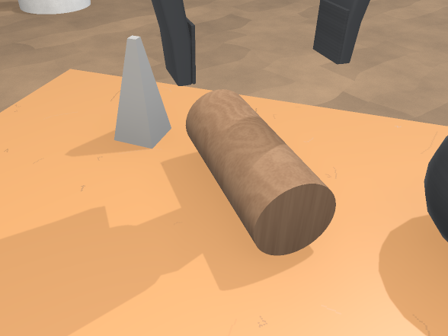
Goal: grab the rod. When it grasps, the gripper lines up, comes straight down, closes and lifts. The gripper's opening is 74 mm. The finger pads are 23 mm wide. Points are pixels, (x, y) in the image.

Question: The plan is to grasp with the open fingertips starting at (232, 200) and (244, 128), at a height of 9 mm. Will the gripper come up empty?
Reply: Yes.
